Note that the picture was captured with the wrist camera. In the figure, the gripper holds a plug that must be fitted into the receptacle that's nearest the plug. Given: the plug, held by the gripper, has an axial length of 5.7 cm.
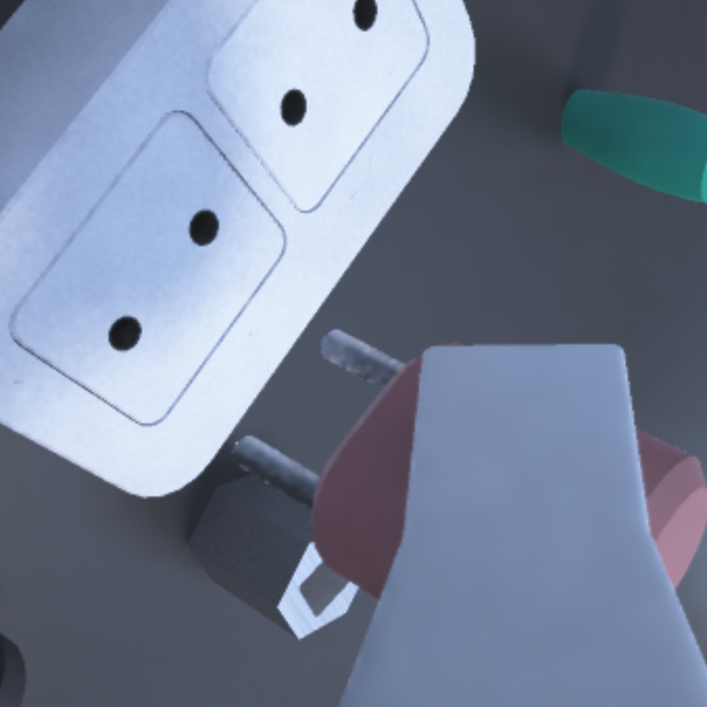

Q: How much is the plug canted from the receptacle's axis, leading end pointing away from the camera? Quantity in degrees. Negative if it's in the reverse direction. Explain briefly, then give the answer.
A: Leading end at [287, 395]
20 mm back along its center line: [399, 457]
If it were straight, that would be at [398, 455]
The difference has a component of 1.2 px away from the camera
At about 4.24 px/mm, that's 1.2 / 4.24 = 0.3 mm
Its rear end leans asin(0.3 / 20) = 1° that way, so its leading end points toward the camera
So: -1
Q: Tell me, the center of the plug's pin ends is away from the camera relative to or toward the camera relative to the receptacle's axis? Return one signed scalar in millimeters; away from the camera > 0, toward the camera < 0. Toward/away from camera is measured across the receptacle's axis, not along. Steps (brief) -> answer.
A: Leading end at [287, 395], receptacle at [165, 280]
Gap along the axis ≈ 25.3 mm
Pushed straight in, it lands at [163, 327]
Its miss has a component of 20.4 px away from the camera
Scale that way ≈ 5.73 px/mm
Offset = 20.4 / 5.73 = 3.6 mm
So: 3.6
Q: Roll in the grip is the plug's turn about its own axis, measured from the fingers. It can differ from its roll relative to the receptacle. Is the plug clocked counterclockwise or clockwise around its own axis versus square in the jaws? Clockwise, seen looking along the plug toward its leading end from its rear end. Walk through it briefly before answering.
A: Across its leading end, its midline runs from [232, 461] to [339, 332]
Square in the fingers, that would run from [221, 444] to [346, 350]
So it's rolled about 18° counterclockwise
So: Counterclockwise
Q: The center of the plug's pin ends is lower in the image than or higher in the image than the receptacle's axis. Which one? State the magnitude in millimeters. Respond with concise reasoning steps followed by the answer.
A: Leading end at [287, 395], receptacle at [165, 280]
Gap along the axis ≈ 25.3 mm
Pushed straight in, it lands at [163, 327]
Its miss has a component of 42.9 px down in the image
Scale that way ≈ 6.94 px/mm
Offset = 42.9 / 6.94 = 6.2 mm
So: Lower, 6.2 mm
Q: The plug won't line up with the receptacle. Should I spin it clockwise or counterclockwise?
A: Spin it 6° counterclockwise.
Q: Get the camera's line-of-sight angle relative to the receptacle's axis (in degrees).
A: 42 degrees
